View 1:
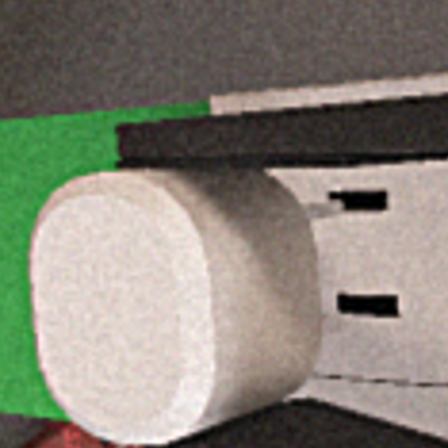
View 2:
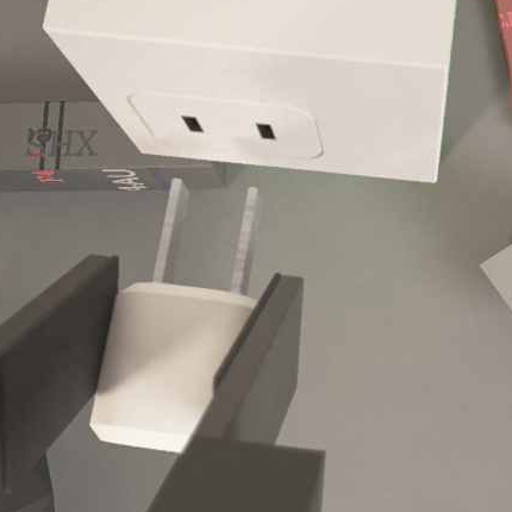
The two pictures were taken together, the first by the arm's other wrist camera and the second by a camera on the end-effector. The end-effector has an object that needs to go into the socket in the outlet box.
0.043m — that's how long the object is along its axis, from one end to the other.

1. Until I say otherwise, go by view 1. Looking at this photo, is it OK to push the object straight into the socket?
Yes. It's lined up and straight, so slide it straight in.
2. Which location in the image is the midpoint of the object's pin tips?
(321, 263)
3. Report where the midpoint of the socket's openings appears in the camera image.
(362, 253)
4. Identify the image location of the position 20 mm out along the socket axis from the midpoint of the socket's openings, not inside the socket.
(278, 272)
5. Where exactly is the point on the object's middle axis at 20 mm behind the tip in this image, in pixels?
(232, 282)
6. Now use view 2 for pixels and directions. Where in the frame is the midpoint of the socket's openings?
(229, 128)
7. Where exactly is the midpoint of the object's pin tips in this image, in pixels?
(218, 188)
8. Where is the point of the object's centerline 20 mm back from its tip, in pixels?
(197, 304)
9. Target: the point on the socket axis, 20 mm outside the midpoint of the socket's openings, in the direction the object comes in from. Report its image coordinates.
(210, 240)
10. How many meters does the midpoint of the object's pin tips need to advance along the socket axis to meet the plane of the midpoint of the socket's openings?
0.0110 m
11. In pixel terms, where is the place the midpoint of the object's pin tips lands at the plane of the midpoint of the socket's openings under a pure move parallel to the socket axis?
(228, 127)
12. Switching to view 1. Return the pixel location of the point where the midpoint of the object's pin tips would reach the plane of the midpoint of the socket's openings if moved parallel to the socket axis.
(365, 253)
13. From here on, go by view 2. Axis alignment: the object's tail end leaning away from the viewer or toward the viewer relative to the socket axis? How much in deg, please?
1 degree toward
